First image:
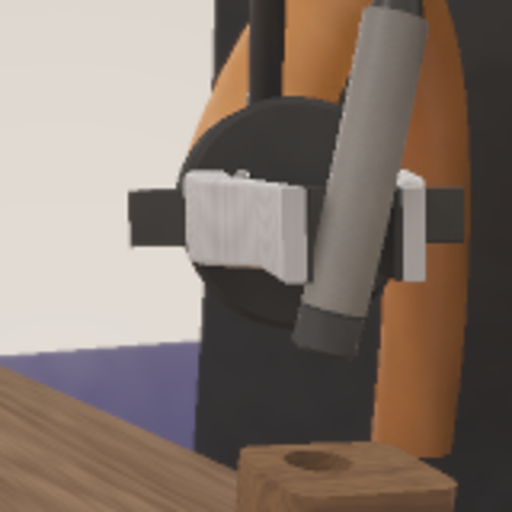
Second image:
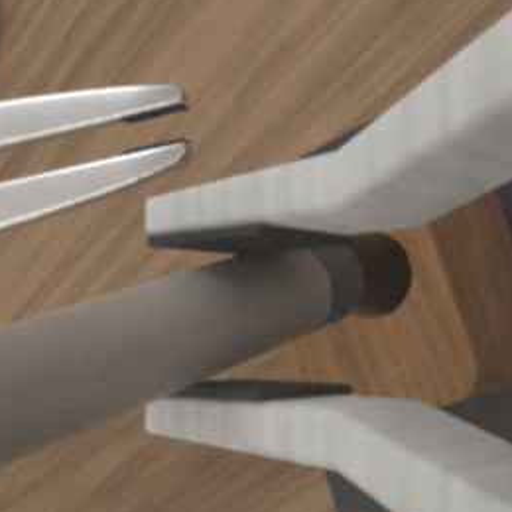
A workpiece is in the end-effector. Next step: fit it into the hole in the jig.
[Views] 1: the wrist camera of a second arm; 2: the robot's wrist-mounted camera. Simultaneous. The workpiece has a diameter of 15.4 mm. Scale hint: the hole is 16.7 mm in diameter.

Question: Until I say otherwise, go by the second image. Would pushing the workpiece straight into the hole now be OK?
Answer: Not yet. Tilt the workpiece's back end 9° up in the image, pivoting on its leading end. Shift the workpiece 5.8 mm away from the camera. Then slide it straight in.

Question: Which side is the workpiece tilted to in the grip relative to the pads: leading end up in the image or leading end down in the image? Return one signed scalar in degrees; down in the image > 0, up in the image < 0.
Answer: -14
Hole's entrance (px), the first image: x=318, y=461
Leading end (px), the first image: x=323, y=351
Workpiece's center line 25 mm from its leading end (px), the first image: x=348, y=247
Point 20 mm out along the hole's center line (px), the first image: x=326, y=377
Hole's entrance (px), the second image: x=369, y=275
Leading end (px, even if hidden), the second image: x=322, y=277
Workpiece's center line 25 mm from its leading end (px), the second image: x=232, y=310
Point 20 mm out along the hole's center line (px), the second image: x=309, y=279
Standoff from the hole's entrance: 25.0 mm
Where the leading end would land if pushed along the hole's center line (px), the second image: x=398, y=272
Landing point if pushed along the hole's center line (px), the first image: x=313, y=453

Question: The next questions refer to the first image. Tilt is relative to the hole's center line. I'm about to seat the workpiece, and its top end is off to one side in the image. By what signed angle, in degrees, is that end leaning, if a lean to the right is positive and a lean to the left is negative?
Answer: 9°
